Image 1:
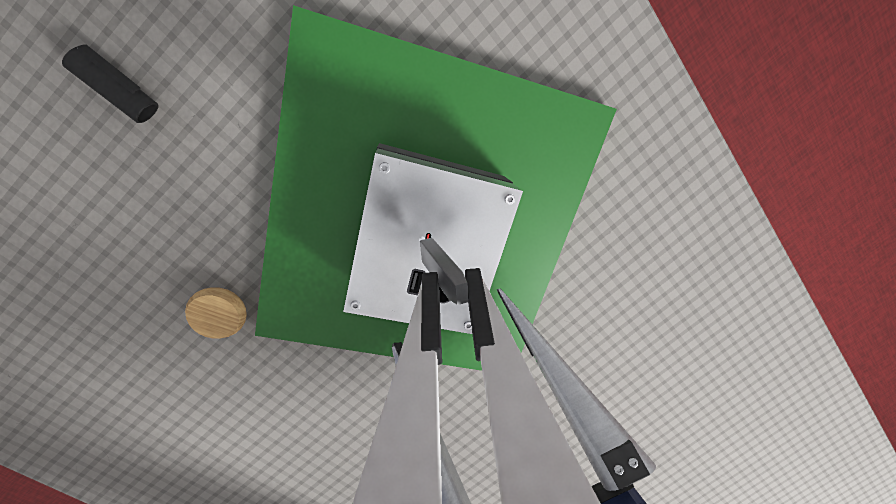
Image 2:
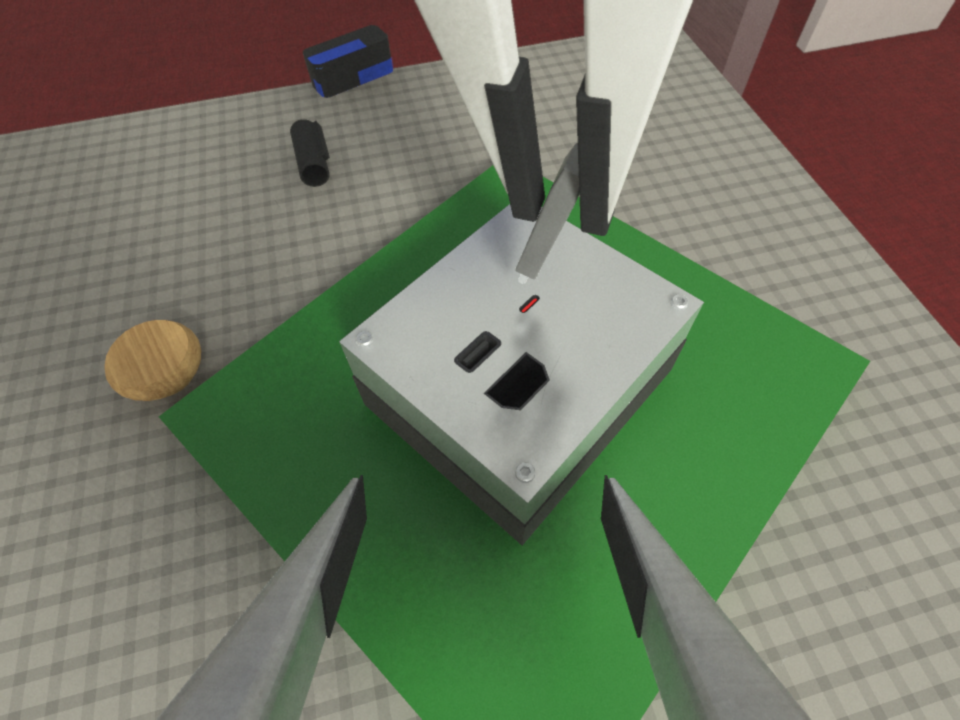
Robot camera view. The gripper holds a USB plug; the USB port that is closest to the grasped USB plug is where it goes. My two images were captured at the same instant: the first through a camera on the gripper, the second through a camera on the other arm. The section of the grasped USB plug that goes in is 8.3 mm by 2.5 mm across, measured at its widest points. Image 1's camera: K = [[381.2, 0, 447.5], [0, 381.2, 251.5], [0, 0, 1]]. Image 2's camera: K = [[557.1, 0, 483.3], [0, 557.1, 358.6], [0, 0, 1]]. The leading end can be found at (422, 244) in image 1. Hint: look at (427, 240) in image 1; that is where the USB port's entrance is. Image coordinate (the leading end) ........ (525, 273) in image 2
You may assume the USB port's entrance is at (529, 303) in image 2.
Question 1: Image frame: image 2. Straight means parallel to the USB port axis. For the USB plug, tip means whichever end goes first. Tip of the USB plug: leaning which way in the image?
Left

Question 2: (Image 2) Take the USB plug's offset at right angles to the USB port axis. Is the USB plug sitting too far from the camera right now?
Yes

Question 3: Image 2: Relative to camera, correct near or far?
Near

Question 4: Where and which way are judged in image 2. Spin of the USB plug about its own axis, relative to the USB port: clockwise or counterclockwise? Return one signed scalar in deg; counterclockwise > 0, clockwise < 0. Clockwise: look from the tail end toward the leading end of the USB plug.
21

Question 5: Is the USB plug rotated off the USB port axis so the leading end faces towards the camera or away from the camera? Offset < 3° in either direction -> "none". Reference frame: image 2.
Away

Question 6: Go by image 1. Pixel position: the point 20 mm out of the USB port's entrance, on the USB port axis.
(429, 255)

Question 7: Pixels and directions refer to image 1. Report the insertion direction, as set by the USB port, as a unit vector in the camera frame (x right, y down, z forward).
[-0.11, -0.36, 0.93]

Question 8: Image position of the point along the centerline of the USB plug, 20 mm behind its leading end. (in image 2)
(543, 234)

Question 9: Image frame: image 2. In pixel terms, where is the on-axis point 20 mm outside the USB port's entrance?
(532, 260)

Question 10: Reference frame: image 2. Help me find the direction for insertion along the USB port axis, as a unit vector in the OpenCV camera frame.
[0.02, 0.53, 0.85]

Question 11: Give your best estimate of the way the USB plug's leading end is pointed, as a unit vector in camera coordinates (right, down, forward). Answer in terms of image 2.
[-0.18, 0.37, 0.91]

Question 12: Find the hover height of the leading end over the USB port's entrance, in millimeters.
10.8

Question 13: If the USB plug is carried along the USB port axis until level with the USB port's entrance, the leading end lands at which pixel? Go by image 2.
(524, 295)

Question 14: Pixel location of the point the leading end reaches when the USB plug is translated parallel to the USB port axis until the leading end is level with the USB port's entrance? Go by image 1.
(421, 237)

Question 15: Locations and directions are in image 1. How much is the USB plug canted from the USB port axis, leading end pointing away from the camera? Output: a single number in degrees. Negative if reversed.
-6

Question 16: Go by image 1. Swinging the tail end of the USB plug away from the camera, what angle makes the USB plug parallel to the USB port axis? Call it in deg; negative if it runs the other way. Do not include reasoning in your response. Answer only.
-6

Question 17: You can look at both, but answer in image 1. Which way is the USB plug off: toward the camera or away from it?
Toward the camera, 2.5 mm.
